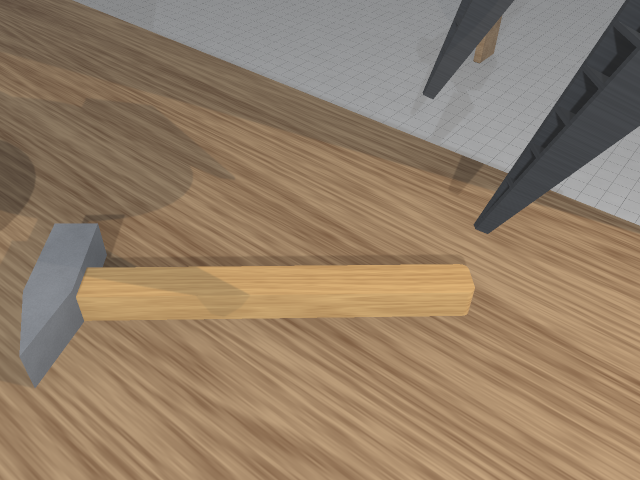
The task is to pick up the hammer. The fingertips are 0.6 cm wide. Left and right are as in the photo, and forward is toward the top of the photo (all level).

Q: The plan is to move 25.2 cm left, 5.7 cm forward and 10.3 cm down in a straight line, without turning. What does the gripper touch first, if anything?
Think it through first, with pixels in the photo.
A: Path of the gripper's tip: (450, 152) to (15, 234)
Height above the table: 9.4 cm to -1.0 cm
After 20.0 cm, a finger hits the hammer at (94, 282).
Answer: The hammer
